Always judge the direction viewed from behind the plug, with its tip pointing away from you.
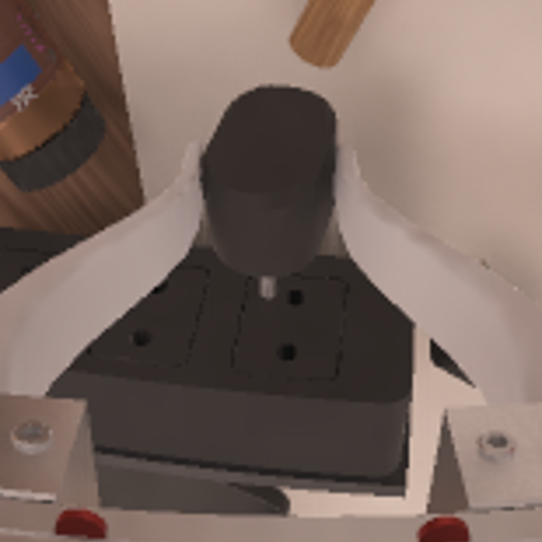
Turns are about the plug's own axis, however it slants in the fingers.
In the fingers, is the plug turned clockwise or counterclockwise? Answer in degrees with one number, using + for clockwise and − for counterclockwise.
18
